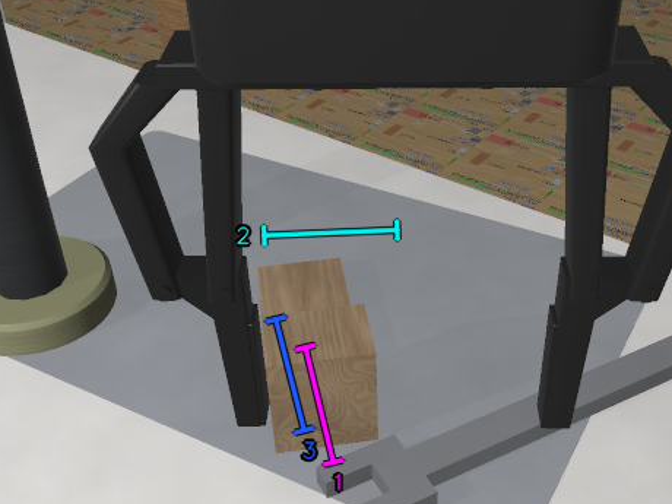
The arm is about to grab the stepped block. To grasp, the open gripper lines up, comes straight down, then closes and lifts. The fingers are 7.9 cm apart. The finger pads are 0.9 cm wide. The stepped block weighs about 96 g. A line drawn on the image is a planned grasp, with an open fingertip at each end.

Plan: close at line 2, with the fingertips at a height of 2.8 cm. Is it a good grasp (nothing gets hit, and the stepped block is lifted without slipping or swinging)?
No.
